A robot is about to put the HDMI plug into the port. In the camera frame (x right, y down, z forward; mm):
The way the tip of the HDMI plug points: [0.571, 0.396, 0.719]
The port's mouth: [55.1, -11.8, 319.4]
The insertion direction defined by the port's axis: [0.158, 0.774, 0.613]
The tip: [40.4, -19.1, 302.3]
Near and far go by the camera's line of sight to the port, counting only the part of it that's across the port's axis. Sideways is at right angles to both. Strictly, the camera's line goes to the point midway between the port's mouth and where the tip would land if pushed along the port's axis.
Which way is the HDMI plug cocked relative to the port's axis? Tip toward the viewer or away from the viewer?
Away
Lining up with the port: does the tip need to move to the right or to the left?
Right
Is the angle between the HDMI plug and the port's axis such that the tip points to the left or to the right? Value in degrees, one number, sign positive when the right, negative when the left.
25
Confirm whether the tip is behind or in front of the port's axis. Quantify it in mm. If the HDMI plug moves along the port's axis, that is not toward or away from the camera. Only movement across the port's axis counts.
9.7 mm in front
